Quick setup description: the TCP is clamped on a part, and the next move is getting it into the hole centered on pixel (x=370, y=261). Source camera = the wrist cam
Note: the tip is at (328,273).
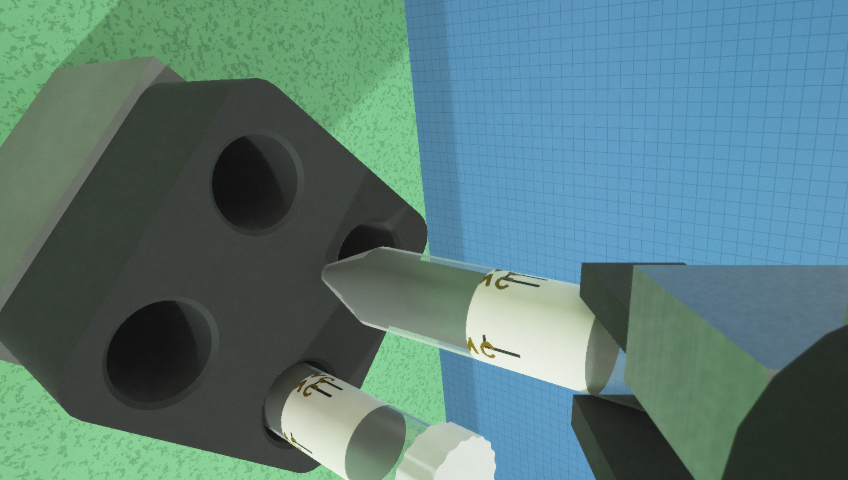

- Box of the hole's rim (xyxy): [340, 222, 398, 300]
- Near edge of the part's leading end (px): (321,271)
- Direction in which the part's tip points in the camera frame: [-0.80, -0.14, 0.58]
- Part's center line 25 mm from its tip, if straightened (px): (383,290)
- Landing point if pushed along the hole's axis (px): (320,271)
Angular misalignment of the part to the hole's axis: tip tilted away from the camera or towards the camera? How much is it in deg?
5° towards
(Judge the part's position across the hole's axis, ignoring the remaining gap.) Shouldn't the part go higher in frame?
Yes
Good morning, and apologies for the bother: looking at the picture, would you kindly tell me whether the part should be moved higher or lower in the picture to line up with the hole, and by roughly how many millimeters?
Higher, by 7.6 mm
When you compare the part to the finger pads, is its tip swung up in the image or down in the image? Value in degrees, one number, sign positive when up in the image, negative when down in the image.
0
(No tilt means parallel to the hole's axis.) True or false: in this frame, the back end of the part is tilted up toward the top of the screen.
True
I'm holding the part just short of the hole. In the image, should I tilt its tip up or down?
Up
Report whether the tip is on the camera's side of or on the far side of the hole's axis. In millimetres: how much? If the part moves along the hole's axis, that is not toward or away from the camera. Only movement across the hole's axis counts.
19.9 mm to the camera's side
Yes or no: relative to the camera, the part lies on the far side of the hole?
No
